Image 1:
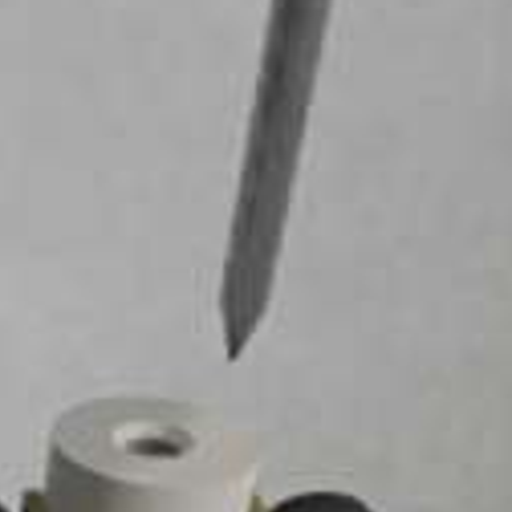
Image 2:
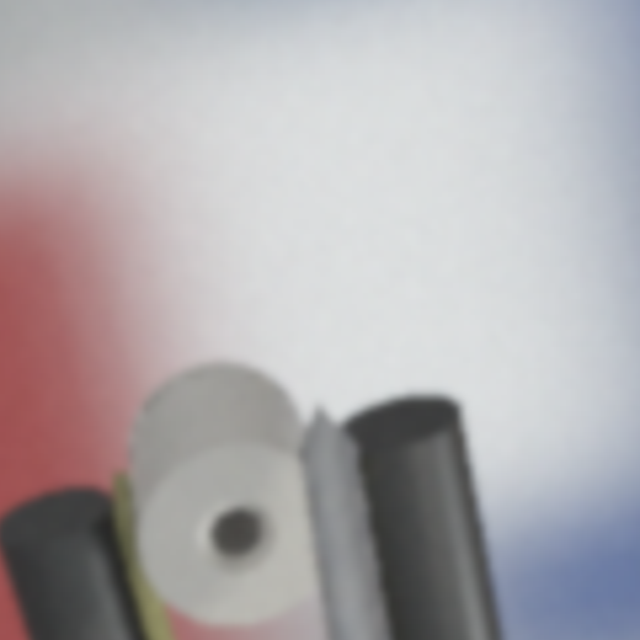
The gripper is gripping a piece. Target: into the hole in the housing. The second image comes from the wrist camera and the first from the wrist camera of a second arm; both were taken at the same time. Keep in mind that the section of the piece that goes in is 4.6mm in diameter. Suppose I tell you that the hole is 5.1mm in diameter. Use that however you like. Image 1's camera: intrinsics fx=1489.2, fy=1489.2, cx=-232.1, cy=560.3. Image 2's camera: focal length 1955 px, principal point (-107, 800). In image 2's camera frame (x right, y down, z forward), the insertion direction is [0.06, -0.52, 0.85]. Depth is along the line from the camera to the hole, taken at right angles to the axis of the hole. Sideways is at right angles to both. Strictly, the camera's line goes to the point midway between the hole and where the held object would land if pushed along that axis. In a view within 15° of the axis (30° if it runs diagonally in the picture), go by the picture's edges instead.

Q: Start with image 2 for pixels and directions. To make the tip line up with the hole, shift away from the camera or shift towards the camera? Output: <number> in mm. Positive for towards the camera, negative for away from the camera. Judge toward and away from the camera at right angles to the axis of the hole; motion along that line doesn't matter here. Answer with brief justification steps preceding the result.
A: Image 2: tip at (318, 406), hole at (237, 537)
Image 1: tip at (232, 360), hole at (154, 439)
Let g be the gap along the axis, d the offset away from image 2's camera, and s the offset to the right in image 2
s ≈ 10.2 mm
In image 2 it looks -9.5 mm out along the axis: 0.41 g + 0.91 d - 0.06 s = -9.5
In image 1 it looks 8.4 mm out along the axis: 0.9 g - 0.41 d + 0.14 s = 8.4
Solving: g = 2.7 mm, d = -11.0 mm
Final answer: -11.0
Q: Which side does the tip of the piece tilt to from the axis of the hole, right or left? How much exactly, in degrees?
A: Right, 5°
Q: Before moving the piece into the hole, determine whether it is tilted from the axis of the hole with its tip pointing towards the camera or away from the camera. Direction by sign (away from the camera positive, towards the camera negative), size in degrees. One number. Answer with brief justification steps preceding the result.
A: Tip at (318, 406)
30 mm back along its center line: (355, 626)
If it were straight, that would be at (369, 543)
The difference has a component of 81.8 px away from the camera
At about 11.7 px/mm, that's 81.8 / 11.7 = 7.0 mm
Its rear end leans asin(7.0 / 30) = 13° that way, so its tip points towards the camera
Final answer: -13
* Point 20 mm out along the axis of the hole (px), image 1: (189, 222)
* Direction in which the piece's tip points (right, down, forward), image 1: [0.07, 0.71, 0.70]
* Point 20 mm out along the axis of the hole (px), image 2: (258, 631)
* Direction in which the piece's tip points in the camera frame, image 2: [0.06, -0.71, 0.70]
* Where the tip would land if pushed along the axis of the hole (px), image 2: (314, 395)
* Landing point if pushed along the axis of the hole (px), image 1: (227, 386)
